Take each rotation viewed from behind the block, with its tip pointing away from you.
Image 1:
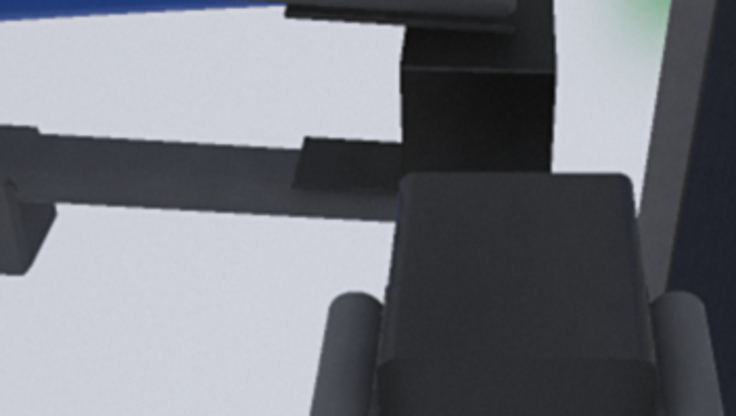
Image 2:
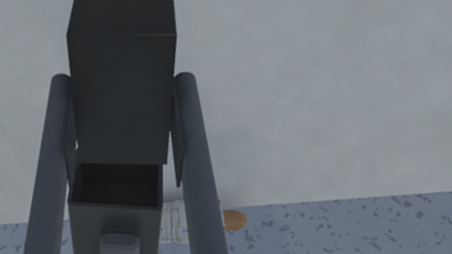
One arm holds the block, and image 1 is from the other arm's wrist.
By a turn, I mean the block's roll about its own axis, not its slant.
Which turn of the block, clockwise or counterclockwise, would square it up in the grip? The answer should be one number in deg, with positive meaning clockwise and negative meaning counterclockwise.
-2
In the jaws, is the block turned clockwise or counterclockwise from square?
clockwise
